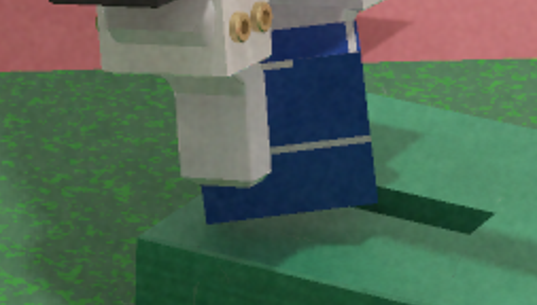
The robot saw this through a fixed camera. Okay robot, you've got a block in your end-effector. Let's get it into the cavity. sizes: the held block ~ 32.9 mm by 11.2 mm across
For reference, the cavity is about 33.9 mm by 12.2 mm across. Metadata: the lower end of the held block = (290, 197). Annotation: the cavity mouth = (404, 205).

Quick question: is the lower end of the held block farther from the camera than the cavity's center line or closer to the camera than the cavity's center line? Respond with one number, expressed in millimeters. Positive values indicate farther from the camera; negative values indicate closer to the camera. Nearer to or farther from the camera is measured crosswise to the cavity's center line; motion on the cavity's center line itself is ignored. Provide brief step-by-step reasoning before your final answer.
Lower end at (290, 197), cavity at (404, 205)
Gap along the axis ≈ 5.1 mm
Pushed straight in, it lands at (290, 221)
Its miss has a component of 20.5 px closer to the camera
Scale that way ≈ 2.04 px/mm
Offset = 20.5 / 2.04 = 10.0 mm
Answer: -10.0
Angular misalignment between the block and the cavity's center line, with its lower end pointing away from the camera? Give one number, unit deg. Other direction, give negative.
12
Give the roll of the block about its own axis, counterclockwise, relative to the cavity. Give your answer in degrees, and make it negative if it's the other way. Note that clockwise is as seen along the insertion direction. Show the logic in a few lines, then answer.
Across its lower end, its midline runs from (205, 208) to (376, 186)
Matched to the cavity, that would run from (215, 182) to (367, 213)
So it's rolled about 31° counterclockwise
Answer: 31
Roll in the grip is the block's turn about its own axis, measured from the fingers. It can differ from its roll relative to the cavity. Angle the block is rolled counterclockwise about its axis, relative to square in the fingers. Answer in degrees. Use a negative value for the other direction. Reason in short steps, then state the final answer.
Across its lower end, its midline runs from (205, 208) to (376, 186)
Square in the fingers, that would run from (215, 182) to (367, 212)
So it's rolled about 30° counterclockwise
Answer: 30
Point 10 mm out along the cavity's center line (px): (406, 158)
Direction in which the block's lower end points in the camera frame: [0.07, 0.86, 0.51]
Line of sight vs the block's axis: 56°
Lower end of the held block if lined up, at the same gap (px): (405, 181)
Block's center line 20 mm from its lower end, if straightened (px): (294, 100)
